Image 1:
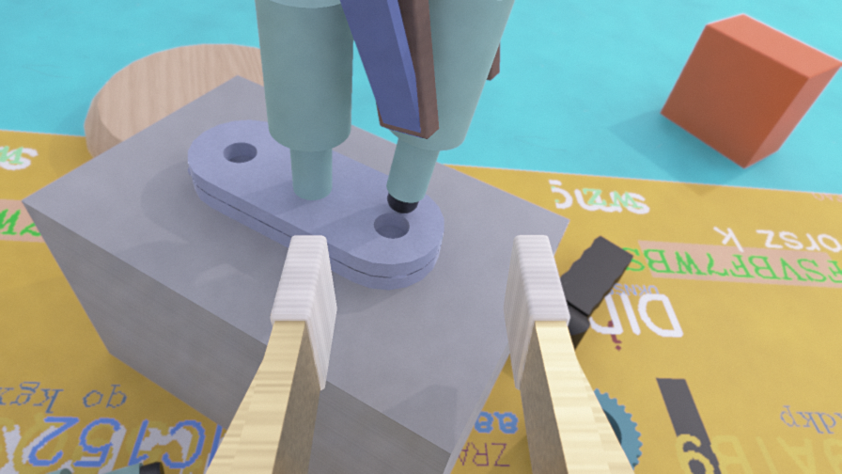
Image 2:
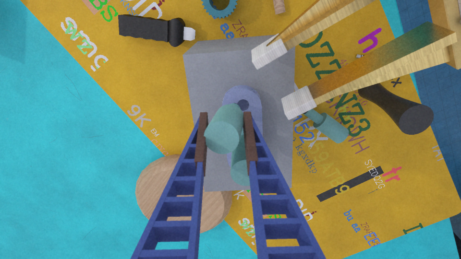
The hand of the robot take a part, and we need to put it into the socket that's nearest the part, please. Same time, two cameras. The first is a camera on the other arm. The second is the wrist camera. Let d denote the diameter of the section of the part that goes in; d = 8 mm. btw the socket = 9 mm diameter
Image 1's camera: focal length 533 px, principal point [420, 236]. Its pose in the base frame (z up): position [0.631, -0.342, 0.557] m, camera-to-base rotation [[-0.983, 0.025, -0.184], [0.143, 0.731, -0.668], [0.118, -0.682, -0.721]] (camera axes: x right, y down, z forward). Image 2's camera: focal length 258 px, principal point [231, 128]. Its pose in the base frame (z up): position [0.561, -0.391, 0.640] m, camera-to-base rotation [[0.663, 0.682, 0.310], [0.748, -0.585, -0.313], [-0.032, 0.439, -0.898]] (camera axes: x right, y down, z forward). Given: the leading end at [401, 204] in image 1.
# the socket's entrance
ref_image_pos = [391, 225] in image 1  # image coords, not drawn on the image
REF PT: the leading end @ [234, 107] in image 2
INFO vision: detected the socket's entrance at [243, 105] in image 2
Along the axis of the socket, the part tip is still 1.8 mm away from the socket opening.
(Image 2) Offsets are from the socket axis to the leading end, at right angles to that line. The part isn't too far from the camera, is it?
Yes, it is.
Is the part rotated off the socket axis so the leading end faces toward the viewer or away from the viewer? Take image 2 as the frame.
Away
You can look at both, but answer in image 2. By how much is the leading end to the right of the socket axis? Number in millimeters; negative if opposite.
-6.2
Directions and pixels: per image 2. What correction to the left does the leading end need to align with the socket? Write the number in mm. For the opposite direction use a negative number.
-6.2
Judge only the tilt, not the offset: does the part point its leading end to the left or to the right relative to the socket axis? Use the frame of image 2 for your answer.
Right
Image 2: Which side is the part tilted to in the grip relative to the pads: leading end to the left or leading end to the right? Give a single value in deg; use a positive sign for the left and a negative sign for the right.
-9
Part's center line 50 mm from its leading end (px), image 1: [458, 11]
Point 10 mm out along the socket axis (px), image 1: [395, 195]
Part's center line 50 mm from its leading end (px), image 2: [223, 133]
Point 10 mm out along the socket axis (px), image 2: [243, 110]
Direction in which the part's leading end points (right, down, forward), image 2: [0.14, -0.36, 0.92]
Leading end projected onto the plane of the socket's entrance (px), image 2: [234, 106]
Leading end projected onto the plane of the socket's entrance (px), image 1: [400, 209]
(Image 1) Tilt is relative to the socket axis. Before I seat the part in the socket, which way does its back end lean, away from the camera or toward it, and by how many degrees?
Away from the camera, by 3 degrees.
